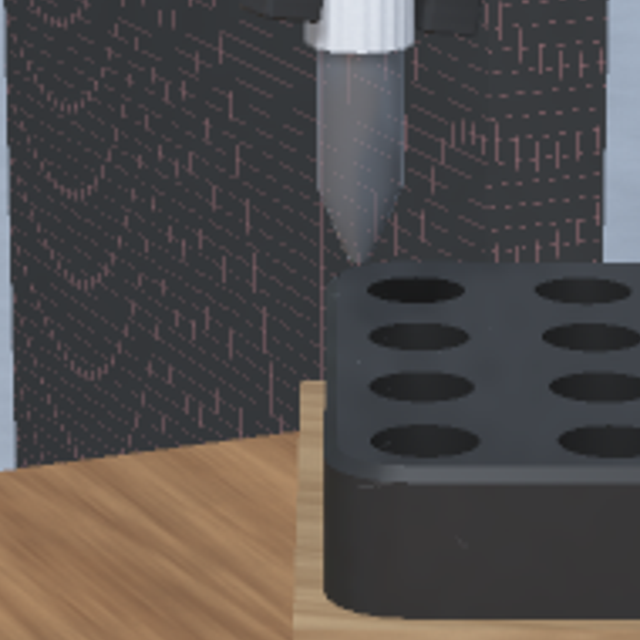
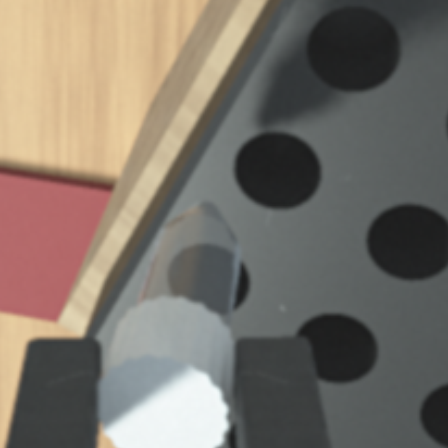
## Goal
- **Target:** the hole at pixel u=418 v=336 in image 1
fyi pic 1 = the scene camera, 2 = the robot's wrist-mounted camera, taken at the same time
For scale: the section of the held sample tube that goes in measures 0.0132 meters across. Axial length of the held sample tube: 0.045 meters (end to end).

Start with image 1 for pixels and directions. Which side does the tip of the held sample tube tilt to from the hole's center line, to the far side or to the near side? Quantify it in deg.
0 degrees
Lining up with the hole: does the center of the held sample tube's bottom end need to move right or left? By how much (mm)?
Right, 9 mm
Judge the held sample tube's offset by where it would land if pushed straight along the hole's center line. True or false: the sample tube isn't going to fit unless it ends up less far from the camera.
False
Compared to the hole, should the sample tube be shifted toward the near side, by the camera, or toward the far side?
Toward the far side, 5 mm.
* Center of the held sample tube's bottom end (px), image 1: x=358, y=259
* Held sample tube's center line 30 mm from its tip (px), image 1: x=359, y=66
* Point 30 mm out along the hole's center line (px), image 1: x=420, y=147
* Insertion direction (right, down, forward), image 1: [-0.02, 0.94, 0.34]
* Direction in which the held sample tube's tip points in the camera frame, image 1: [-0.02, 0.94, 0.34]
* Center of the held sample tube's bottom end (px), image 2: x=207, y=209
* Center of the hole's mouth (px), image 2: x=277, y=171
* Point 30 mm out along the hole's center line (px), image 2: x=265, y=273
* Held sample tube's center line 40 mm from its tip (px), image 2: x=167, y=383
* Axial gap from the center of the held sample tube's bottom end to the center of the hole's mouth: 14 mm
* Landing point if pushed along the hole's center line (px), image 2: x=217, y=168
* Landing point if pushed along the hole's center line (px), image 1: x=358, y=345
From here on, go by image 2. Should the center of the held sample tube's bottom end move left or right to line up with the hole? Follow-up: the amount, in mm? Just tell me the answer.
Right, 11 mm
